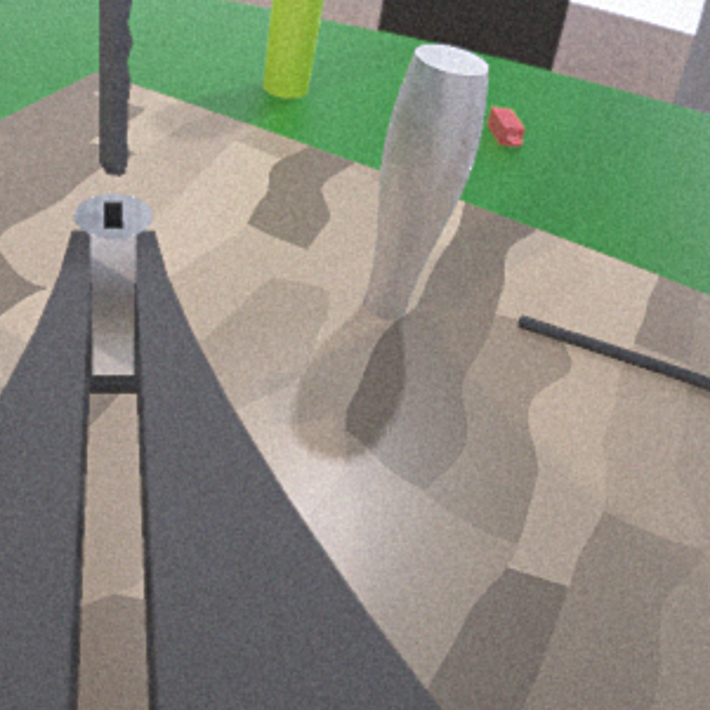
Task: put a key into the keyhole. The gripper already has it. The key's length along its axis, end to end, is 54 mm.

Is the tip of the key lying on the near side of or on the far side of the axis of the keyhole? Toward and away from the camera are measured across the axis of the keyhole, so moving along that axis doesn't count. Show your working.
Tip at (115, 174), keyhole at (113, 215)
Gap along the axis ≈ 6.2 mm
Pushed straight in, it lands at (115, 204)
Its miss has a component of 10.7 px to the far side
Scale that way ≈ 3.21 px/mm
Offset = 10.7 / 3.21 = 3.3 mm
Answer: Far side

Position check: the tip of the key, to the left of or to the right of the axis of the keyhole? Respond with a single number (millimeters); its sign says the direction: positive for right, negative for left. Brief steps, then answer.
Tip at (115, 174), keyhole at (113, 215)
Gap along the axis ≈ 6.2 mm
Pushed straight in, it lands at (115, 204)
Its miss has a component of 2.7 px right
Scale that way ≈ 5.78 px/mm
Offset = 2.7 / 5.78 = 0.5 mm
Answer: 0.5

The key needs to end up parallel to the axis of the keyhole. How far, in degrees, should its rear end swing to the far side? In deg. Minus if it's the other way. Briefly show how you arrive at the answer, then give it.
If it were straight, the key would be seen about 59° from end-on
It's seen about 74° from end-on
Its rear end leans 74 - 59 = 15° to the far side, so its tip points to the near side
Answer: -15

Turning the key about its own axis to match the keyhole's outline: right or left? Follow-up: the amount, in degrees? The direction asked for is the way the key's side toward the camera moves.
Right, 26°

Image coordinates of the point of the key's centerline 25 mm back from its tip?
(117, 27)

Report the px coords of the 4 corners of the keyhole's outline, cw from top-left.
(103, 202), (122, 202), (123, 229), (103, 229)

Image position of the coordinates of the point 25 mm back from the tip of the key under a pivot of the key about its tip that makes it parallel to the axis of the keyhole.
(116, 36)

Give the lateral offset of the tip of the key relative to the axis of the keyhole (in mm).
3.4 mm
